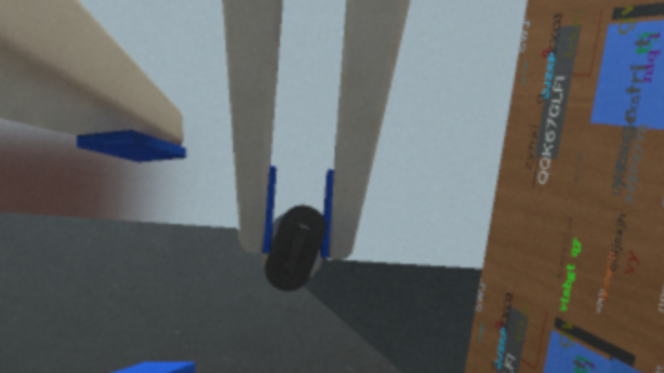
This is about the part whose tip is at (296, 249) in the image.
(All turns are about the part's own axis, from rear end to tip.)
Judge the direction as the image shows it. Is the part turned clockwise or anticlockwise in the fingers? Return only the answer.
Clockwise
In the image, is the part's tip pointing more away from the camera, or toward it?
Toward
